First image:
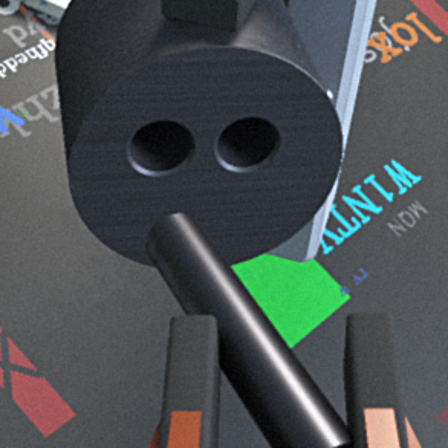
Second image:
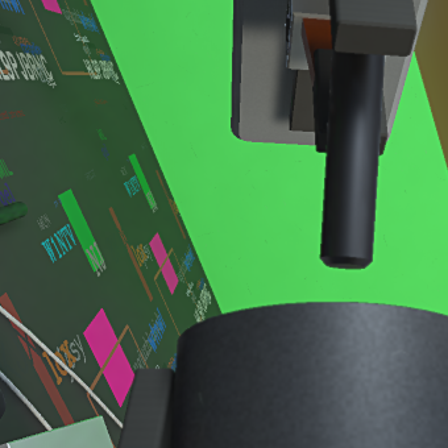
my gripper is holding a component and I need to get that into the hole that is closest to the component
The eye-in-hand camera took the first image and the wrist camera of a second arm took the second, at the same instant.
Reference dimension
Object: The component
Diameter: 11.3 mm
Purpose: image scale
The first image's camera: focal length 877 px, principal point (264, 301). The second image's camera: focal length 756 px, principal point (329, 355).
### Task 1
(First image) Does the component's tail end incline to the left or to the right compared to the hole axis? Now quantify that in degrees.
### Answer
Right, 15°

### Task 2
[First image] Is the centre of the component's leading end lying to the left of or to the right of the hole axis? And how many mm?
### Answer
Left, 2.0 mm

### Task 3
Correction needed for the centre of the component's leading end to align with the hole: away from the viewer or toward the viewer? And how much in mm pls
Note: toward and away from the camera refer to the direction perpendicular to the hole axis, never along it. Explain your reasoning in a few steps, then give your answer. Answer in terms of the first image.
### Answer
The first image: tip at (170, 234), hole at (161, 149)
The second image: tip at (345, 266), hole at (363, 364)
Let g be the gap along the axis, d the offset away from the first image's camera, and s the offset to the right in the first image
s ≈ -2.0 mm
In the first image it looks 15.7 mm out along the axis: 0.6 g + 0.8 d + 0.01 s = 15.7
In the second image it looks 20.8 mm out along the axis: 0.97 g + 0.06 d + 0.24 s = 20.8
Solving: g = 21.7 mm, d = 3.4 mm
=> Toward, 3.4 mm
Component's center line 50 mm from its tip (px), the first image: (299, 424)
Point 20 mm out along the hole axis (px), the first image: (176, 212)
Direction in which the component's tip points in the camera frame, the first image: [-0.46, -0.63, 0.63]
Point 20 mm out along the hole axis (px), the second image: (363, 272)
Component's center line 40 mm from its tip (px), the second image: (356, 79)
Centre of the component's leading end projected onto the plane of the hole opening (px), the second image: (346, 366)
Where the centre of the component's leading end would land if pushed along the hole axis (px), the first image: (154, 163)

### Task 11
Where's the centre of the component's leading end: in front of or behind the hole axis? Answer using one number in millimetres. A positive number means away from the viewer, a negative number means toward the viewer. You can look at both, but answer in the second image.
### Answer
1.2

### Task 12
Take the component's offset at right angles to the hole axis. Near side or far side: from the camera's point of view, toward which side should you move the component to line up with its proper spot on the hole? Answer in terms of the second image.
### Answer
Near side
